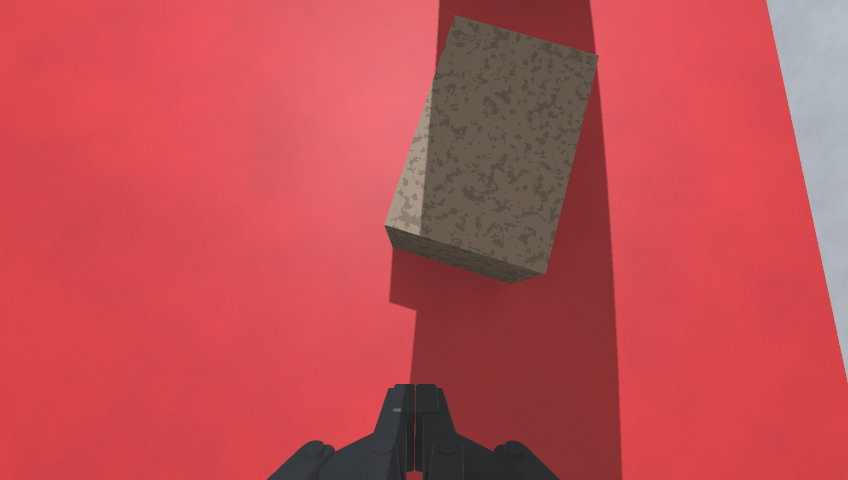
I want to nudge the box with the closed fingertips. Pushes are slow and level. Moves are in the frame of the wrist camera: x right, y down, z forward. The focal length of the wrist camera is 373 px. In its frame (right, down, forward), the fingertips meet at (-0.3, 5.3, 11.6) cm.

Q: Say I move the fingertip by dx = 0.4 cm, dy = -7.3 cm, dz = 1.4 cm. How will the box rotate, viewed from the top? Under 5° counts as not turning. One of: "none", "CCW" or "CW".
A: CW

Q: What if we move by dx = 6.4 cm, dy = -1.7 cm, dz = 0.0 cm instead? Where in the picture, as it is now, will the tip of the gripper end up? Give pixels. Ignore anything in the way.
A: (620, 356)

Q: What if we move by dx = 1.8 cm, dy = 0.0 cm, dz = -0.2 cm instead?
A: (474, 414)
